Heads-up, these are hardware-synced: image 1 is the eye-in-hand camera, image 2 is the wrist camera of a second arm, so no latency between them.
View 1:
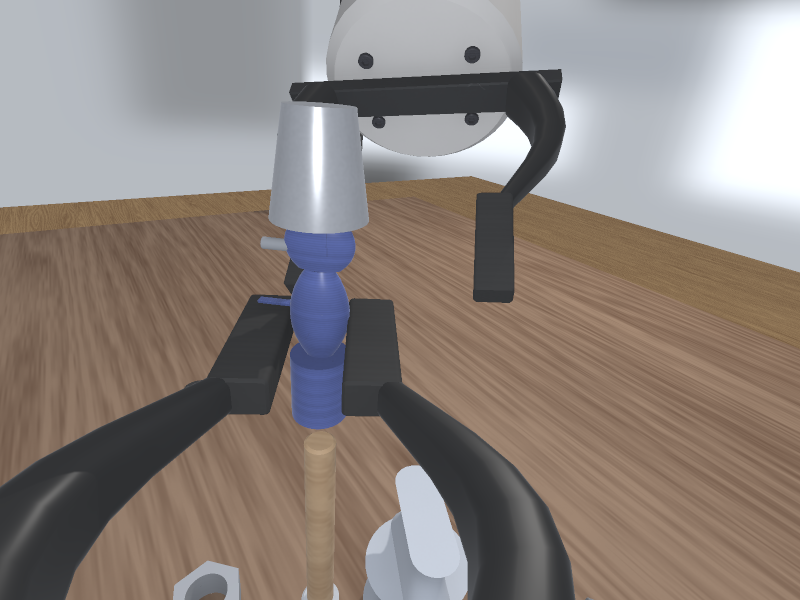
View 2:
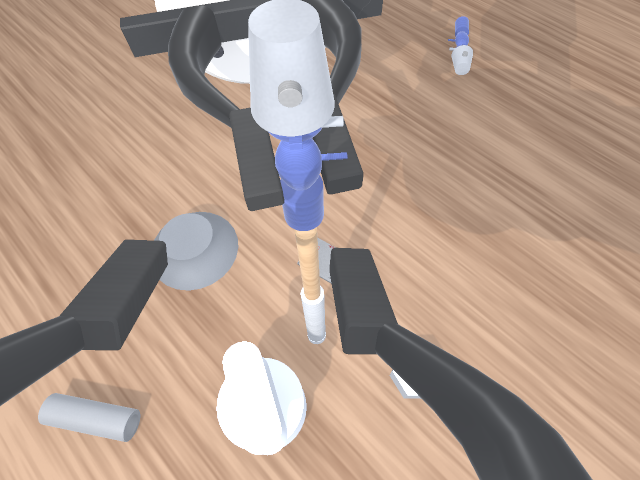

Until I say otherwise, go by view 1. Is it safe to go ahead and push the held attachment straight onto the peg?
Yes. It's lined up and straight, so slide it straight on.
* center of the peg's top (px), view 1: [320, 440]
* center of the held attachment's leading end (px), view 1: [320, 410]
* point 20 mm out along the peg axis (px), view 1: [319, 371]
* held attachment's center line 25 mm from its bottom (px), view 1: [319, 315]
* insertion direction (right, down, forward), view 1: [-0.07, 0.90, 0.43]
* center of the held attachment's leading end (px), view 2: [304, 214]
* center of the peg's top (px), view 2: [305, 228]
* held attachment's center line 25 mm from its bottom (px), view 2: [298, 164]
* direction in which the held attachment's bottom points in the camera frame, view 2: [0.02, 0.47, 0.88]
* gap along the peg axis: 8.9 mm
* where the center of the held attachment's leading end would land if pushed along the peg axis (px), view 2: [305, 228]
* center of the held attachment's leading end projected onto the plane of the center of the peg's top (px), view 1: [320, 440]
